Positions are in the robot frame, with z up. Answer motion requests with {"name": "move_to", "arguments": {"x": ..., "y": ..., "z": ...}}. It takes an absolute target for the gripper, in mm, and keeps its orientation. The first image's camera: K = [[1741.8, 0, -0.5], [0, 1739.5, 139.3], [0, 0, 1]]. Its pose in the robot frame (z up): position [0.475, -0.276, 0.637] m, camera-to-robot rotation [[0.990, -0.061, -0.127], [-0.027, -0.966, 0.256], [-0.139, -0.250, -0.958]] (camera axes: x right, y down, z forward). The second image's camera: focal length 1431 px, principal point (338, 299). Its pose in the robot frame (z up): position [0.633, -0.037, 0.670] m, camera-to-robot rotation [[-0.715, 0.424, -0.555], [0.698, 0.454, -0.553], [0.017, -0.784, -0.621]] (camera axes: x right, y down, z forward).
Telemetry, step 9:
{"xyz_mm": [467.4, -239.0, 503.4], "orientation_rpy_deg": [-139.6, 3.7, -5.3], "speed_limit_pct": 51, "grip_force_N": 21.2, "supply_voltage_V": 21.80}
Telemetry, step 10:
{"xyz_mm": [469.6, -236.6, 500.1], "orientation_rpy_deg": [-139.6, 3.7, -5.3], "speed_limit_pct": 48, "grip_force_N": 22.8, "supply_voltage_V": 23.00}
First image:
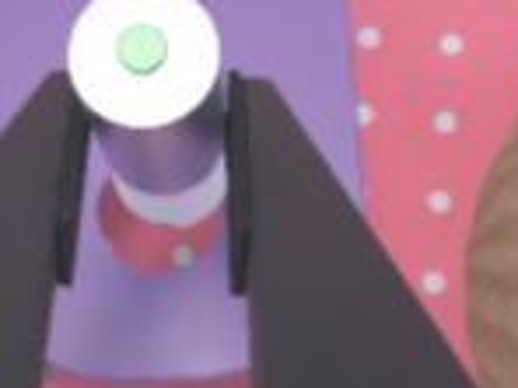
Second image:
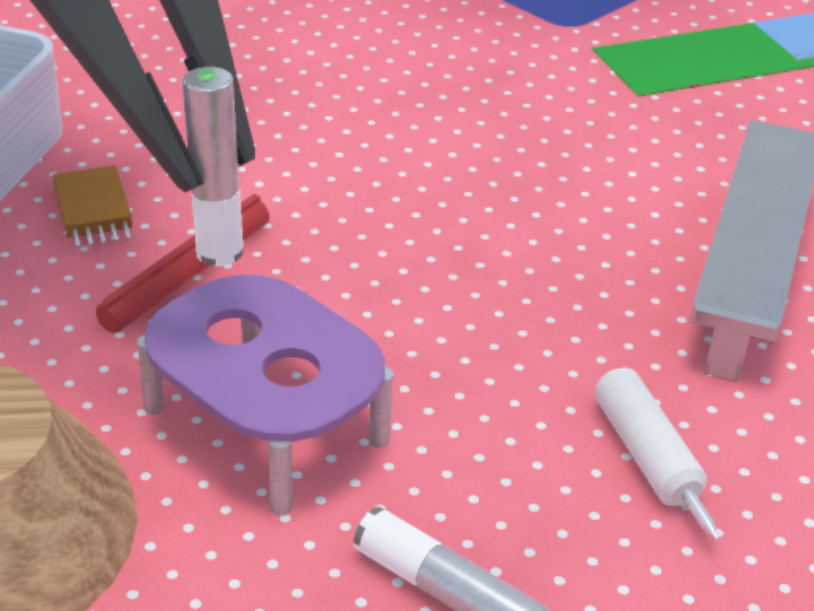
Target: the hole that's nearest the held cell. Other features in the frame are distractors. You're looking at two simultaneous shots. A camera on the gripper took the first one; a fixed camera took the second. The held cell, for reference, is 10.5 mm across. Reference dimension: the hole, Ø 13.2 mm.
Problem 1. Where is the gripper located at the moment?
[469.6, -236.6, 500.1]

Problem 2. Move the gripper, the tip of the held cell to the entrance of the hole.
{"name": "move_to", "arguments": {"x": 467.3, "y": -235.4, "z": 478.4}}

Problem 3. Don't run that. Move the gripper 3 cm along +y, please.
{"name": "move_to", "arguments": {"x": 469.6, "y": -206.6, "z": 500.1}}
